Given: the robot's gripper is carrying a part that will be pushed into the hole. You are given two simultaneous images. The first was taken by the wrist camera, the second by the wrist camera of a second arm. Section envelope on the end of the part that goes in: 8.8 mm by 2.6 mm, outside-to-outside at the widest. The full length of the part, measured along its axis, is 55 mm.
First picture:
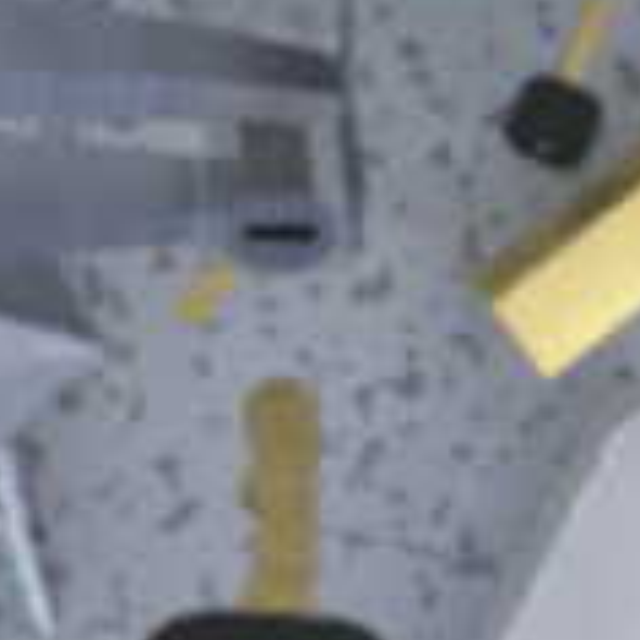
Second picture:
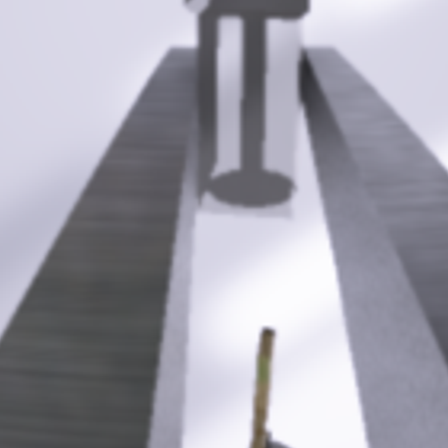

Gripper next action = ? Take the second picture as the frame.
Tilt the part's tail end 2° to the right and 5° away from the viewer, pivoting on its tip. Shift the part 3.4 mm to the left and 2.0 mm away from the viewer. Then guide it straight in.
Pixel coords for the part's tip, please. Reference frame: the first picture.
(280, 383)
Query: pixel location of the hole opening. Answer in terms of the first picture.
(281, 233)
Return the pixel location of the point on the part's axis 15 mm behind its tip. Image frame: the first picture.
(275, 497)
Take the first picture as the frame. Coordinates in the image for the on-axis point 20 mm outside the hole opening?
(290, 353)
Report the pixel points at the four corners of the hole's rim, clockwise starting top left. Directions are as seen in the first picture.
(245, 224), (318, 225), (316, 242), (244, 241)
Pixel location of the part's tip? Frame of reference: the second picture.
(267, 330)
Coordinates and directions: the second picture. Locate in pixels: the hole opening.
(251, 187)
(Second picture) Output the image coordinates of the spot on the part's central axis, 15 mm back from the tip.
(261, 397)
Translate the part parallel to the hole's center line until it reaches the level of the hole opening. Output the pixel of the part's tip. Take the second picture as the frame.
(273, 193)
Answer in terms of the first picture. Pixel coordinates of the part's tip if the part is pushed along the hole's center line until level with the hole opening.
(268, 212)
